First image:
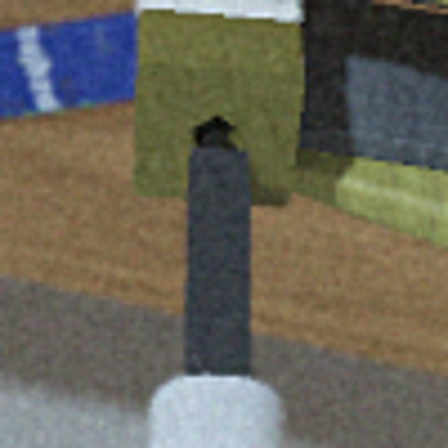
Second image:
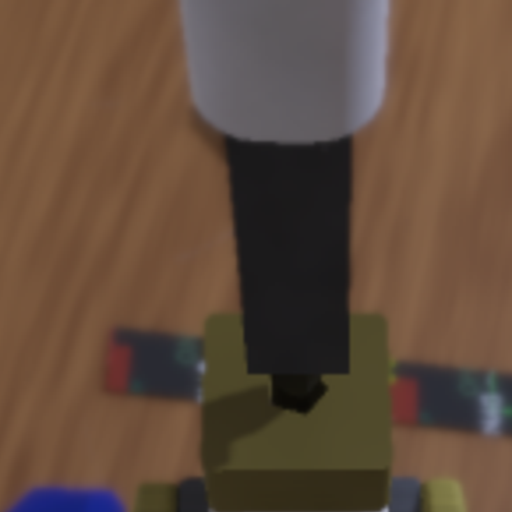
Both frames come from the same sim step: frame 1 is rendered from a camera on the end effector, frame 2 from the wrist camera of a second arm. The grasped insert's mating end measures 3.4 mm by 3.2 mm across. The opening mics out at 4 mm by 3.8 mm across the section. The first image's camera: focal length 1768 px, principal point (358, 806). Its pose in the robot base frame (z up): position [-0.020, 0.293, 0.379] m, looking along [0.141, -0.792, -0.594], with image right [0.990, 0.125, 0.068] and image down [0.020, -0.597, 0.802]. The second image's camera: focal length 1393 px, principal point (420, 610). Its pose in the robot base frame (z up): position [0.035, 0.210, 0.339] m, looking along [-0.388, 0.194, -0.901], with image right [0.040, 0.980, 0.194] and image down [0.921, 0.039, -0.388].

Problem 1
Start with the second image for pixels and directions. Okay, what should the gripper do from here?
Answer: It's lined up and straight, so guide it straight in.
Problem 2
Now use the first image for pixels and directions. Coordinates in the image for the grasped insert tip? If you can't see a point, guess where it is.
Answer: (216, 137)
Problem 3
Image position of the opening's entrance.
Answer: (216, 138)
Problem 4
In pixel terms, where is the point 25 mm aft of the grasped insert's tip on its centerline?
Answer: (216, 398)
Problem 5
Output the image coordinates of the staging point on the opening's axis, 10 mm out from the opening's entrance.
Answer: (216, 236)
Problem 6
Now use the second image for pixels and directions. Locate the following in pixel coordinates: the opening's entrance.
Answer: (296, 388)
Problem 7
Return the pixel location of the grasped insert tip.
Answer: (299, 388)
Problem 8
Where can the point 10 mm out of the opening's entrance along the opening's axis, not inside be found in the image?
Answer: (292, 294)
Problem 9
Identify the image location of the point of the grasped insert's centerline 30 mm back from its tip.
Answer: (285, 20)
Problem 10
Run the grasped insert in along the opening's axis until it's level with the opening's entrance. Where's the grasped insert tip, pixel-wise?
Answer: (299, 389)
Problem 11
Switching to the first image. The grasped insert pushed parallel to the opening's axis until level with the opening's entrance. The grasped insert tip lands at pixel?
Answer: (216, 135)
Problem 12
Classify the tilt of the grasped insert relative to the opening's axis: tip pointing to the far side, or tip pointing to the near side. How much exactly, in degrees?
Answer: 0°
